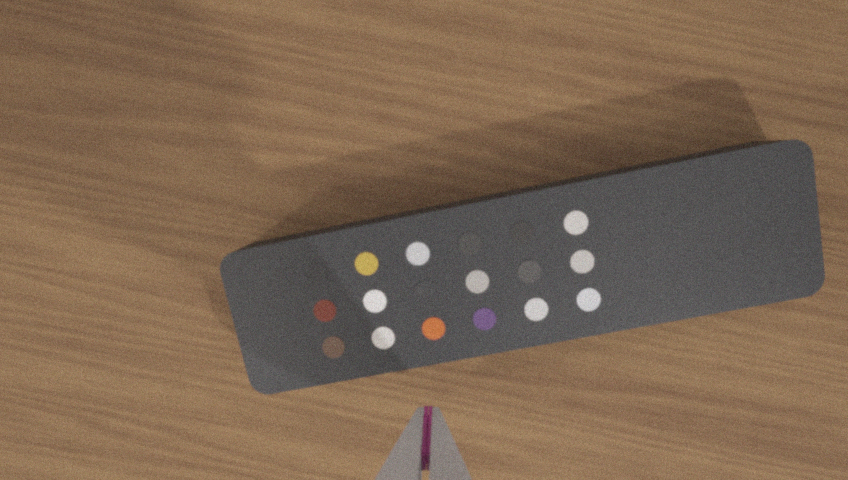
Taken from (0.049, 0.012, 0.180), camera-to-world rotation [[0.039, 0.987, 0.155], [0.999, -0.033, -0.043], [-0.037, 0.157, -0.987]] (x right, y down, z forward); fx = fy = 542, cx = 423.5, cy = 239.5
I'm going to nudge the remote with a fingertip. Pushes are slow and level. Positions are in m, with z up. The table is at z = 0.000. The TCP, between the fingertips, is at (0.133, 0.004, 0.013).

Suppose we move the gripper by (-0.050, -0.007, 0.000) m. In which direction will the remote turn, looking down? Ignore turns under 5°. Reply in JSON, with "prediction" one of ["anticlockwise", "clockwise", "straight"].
{"prediction": "clockwise"}

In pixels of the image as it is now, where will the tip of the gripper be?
(400, 265)

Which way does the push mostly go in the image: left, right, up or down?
up

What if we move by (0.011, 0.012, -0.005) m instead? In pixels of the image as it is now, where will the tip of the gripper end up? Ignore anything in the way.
(465, 436)

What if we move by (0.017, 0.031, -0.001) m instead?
(523, 457)
